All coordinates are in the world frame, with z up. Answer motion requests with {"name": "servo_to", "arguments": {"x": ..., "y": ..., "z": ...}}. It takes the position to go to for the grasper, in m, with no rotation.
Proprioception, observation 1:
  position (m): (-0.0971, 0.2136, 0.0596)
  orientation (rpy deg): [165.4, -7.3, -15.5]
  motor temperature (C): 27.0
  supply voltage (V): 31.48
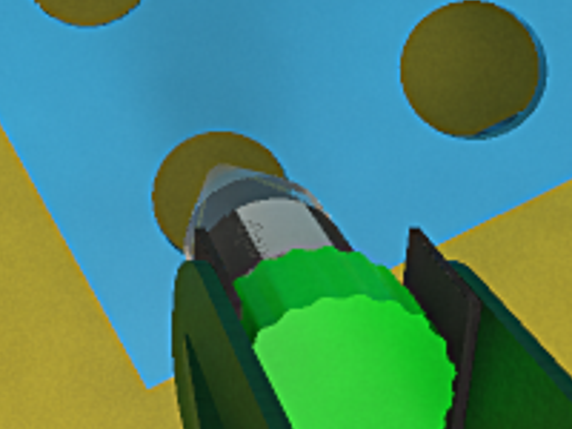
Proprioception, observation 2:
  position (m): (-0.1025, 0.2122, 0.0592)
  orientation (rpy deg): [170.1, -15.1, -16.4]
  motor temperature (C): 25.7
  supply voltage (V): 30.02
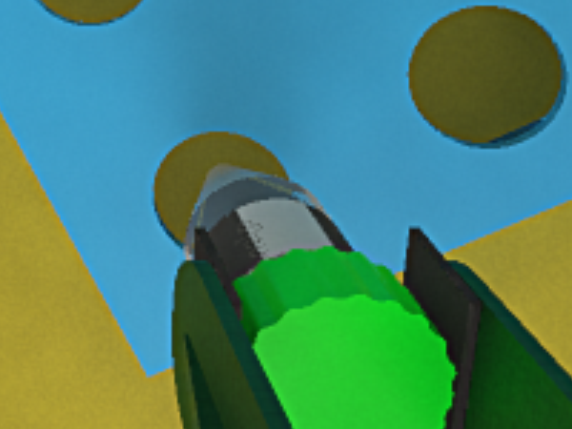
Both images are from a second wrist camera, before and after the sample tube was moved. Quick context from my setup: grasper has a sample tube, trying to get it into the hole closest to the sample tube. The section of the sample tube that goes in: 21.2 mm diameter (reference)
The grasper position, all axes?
(-0.1025, 0.2122, 0.0592)
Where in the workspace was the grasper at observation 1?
(-0.0971, 0.2136, 0.0596)
